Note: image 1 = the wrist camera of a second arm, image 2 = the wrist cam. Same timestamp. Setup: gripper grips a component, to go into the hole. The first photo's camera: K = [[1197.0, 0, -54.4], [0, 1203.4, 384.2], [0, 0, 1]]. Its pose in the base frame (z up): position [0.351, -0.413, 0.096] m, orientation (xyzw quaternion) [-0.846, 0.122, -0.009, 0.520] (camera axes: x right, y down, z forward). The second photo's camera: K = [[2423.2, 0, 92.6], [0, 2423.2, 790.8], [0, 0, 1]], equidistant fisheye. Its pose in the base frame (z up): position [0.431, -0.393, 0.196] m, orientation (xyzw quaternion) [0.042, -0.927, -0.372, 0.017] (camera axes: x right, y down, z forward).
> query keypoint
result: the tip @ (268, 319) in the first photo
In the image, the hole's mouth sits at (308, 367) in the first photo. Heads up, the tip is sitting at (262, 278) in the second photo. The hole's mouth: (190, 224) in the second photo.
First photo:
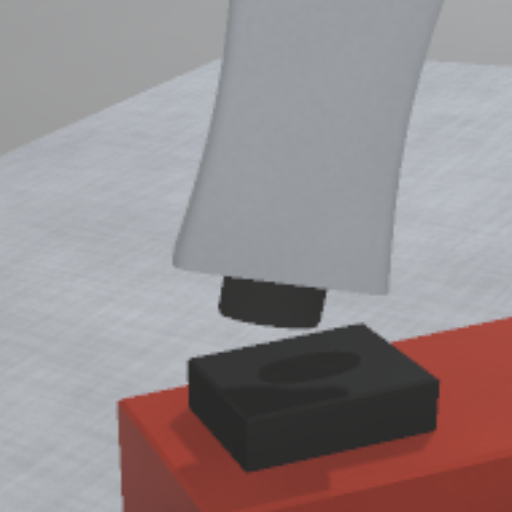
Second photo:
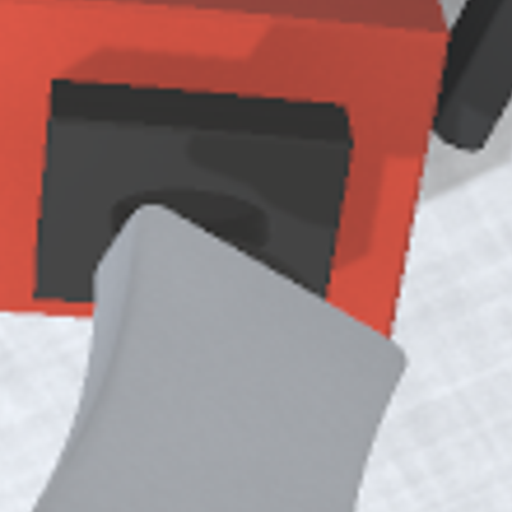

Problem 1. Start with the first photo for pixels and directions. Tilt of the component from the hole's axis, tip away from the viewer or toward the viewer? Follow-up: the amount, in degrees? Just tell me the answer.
Toward, 4°
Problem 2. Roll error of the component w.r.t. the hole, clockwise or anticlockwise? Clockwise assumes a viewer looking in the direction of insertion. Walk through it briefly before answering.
Across its tip, its midline runs from (221, 313) to (315, 325)
Matched to the hole, that would run from (225, 320) to (310, 318)
So it's rolled about 23° clockwise
Answer: Clockwise
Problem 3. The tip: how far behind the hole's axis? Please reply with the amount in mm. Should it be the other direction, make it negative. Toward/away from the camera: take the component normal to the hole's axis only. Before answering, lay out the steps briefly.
The first photo: tip at (268, 319), hole at (308, 367)
The second photo: tip at (262, 278), hole at (190, 224)
Let g be the gap along the axis, d the offset away from the first photo's camera, and s the offset to the right in the first photo
s ≈ -4.8 mm
In the first photo it looks 5.4 mm out along the axis: 0.89 g + 0.46 d + 0.01 s = 5.4
In the second photo it looks 5.2 mm across the axis (right is positive): -0.6 d - 0.8 s = 5.2
Solving: g = 7.3 mm, d = -2.3 mm
Answer: -2.3
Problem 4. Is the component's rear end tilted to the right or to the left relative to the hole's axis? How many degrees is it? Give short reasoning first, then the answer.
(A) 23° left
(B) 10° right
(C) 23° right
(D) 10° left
Tip at (268, 319)
30 mm back along its center line: (320, 56)
If it were straight, that would be at (271, 59)
The difference has a component of 49.3 px to the right
At about 9.88 px/mm, that's 49.3 / 9.88 = 5.0 mm
Its rear end leans asin(5.0 / 30) = 10° that way, so its tip points to the left
Answer: B
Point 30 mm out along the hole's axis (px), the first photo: (316, 120)
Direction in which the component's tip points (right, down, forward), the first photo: [-0.07, 0.90, 0.43]
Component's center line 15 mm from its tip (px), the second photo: (236, 379)
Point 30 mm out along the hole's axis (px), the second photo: (204, 440)
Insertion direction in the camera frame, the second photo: [0.00, -0.69, 0.72]
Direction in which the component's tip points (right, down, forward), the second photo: [0.18, -0.66, 0.73]
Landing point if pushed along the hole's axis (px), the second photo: (256, 230)
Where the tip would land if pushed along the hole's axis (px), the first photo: (267, 375)
